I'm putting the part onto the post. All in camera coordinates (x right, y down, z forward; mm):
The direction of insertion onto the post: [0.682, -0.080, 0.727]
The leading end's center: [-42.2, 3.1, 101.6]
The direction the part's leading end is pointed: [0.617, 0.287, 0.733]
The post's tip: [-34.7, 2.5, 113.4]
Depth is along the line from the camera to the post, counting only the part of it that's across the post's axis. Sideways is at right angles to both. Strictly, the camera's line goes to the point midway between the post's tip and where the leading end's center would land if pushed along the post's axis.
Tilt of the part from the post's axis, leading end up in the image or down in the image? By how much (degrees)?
down, 21 degrees
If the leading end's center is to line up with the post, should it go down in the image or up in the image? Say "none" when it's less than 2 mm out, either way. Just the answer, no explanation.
none
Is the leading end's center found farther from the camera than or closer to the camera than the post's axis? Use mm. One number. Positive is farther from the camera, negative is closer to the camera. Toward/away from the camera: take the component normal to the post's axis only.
-3
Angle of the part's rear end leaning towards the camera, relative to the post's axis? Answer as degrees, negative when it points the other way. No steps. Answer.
+5
